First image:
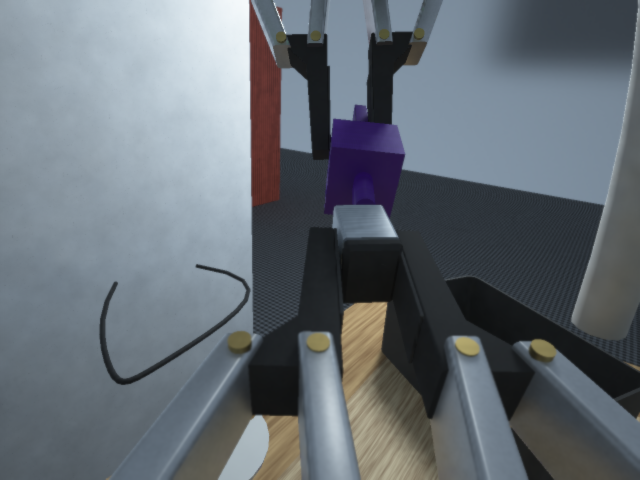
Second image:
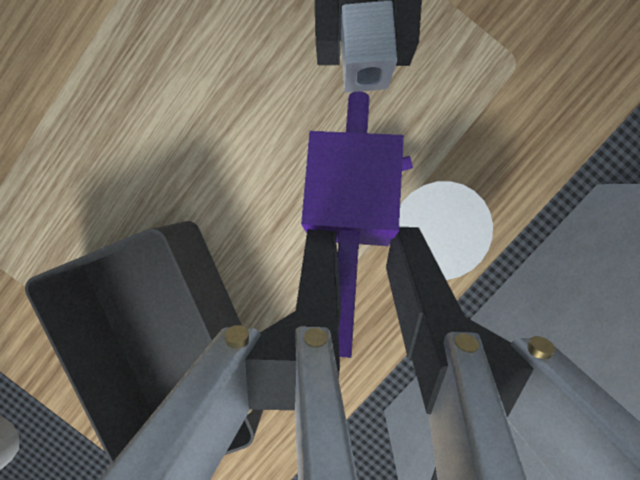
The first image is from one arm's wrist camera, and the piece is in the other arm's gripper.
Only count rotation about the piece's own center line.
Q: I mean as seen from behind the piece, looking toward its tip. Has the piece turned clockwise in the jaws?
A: no
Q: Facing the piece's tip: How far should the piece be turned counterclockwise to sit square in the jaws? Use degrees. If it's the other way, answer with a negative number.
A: 6
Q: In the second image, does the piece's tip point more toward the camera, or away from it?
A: away
